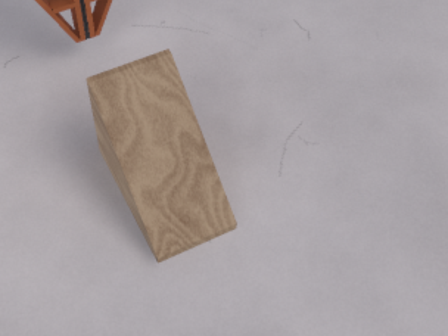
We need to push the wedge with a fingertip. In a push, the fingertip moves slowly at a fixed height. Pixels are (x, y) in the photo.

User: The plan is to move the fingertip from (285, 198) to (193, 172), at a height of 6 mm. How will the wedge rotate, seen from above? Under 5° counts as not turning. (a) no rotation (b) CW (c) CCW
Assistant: b
